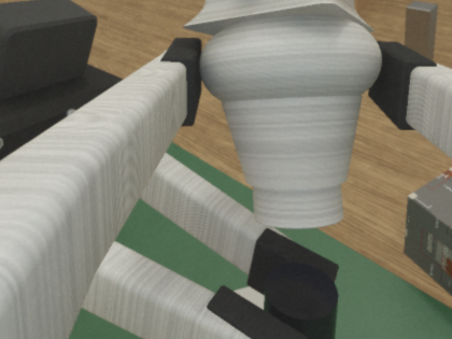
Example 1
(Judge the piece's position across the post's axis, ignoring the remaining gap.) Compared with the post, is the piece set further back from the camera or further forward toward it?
Further back

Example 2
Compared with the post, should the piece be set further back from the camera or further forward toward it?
Further forward

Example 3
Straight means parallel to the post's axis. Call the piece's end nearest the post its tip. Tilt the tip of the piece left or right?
Left

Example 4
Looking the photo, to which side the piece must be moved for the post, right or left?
Right

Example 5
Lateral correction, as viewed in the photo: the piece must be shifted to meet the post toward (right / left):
Right

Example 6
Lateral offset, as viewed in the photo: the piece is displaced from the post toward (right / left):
Left

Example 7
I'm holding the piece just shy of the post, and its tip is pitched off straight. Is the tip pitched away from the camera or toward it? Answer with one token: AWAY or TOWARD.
TOWARD
